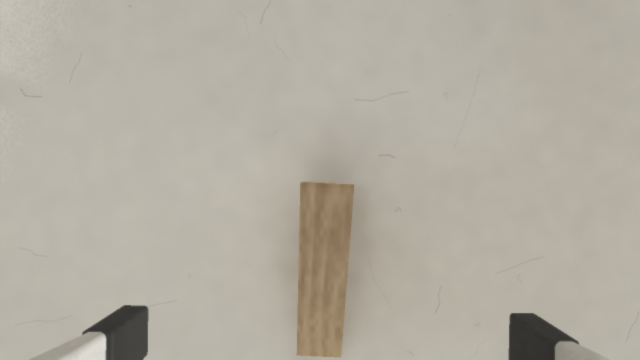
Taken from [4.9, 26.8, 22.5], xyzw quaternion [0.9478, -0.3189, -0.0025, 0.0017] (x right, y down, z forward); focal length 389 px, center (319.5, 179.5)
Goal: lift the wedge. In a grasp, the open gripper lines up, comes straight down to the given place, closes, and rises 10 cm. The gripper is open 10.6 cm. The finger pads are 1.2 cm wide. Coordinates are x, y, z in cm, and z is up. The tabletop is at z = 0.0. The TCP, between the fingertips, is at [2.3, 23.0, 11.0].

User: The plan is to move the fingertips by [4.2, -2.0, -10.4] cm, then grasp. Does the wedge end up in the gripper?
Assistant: No.

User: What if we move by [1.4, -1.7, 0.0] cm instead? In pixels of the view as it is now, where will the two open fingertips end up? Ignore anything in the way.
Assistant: [221, 347] and [581, 354]

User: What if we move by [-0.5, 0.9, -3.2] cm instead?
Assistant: [162, 286] and [442, 292]

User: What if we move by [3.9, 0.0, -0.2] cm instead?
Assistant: [253, 250] and [608, 257]

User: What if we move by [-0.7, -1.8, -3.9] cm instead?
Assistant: [204, 339] and [473, 345]

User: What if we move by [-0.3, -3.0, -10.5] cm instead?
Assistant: [259, 302] and [446, 306]

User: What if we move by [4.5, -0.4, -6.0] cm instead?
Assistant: [293, 225] and [530, 229]
